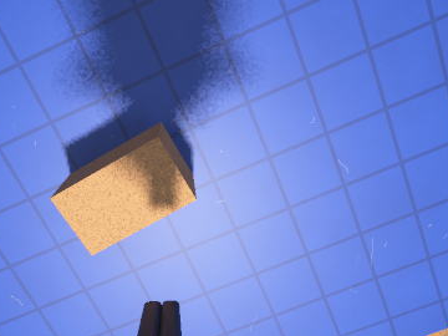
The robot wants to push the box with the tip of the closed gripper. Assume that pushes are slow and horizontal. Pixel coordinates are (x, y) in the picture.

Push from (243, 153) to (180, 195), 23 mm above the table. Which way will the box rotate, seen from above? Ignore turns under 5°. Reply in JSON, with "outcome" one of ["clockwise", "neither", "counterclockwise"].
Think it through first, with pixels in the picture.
In the picture, it goes mostly left.
The center of mass is at (128, 185).
The push's line passes below the center of mass.
Pushing left, below the center of mass, turns it clockwise.
Answer: {"outcome": "clockwise"}
